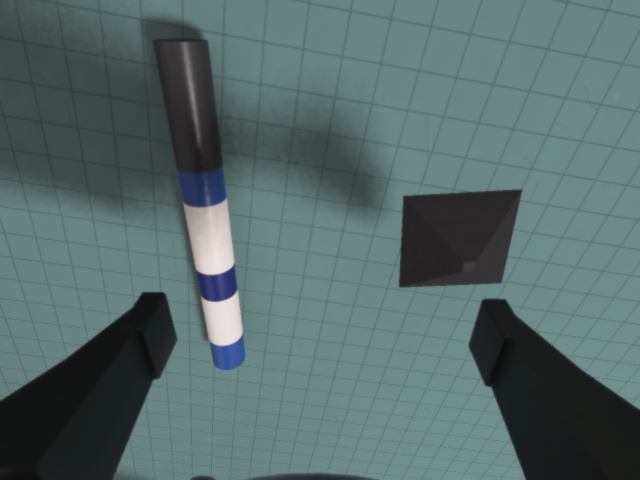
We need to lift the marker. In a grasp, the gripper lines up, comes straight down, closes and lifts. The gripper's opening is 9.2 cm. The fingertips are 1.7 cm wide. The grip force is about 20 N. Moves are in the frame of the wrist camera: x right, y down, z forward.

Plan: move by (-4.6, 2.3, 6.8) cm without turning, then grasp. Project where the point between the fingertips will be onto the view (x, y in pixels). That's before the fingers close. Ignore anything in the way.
(226, 336)

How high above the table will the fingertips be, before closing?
0.7 cm

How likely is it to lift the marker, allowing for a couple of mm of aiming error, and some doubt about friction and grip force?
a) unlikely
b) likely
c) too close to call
b
